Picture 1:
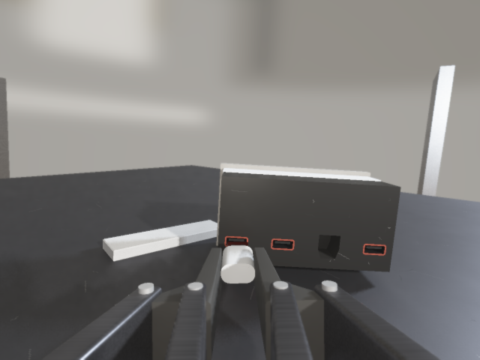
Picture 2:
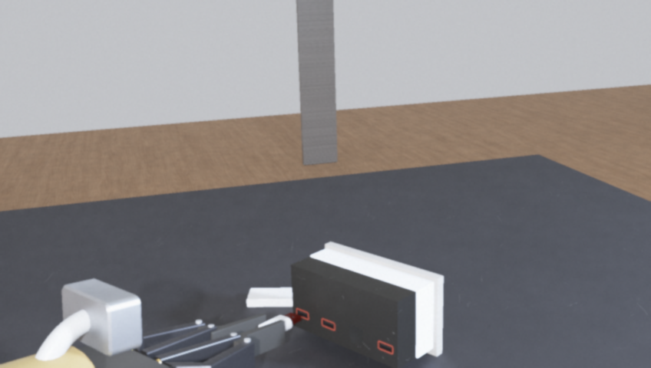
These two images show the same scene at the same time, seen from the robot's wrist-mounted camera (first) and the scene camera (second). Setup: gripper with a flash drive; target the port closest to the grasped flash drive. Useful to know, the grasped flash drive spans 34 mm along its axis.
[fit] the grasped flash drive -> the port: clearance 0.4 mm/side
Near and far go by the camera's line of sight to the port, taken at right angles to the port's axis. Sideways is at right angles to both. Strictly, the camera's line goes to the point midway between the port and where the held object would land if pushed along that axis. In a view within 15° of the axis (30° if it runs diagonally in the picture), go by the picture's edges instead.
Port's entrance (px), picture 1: (236, 241)
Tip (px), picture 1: (237, 245)
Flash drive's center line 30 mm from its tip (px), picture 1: (237, 269)
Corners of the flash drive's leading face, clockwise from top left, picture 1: (227, 241), (247, 241), (247, 248), (227, 249)
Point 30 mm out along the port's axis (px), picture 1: (236, 264)
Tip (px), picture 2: (296, 316)
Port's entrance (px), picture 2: (302, 313)
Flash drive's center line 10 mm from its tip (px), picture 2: (287, 320)
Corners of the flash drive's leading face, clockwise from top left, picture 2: (290, 312), (301, 315), (301, 320), (291, 317)
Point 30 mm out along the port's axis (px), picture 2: (275, 327)
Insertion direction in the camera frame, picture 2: [0.68, -0.23, 0.70]
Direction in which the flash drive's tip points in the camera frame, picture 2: [0.68, -0.23, 0.70]
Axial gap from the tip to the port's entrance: 8.0 mm
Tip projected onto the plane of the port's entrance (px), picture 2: (303, 312)
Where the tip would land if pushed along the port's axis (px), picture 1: (237, 240)
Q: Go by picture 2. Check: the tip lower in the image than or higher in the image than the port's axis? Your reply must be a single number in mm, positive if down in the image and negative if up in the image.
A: -0.5
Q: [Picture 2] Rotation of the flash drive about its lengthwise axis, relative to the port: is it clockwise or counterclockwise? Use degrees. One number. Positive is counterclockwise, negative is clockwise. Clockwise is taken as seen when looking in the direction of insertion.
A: 4
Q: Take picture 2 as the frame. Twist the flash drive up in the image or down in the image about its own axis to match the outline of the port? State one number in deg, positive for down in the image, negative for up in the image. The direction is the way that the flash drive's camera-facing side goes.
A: 4
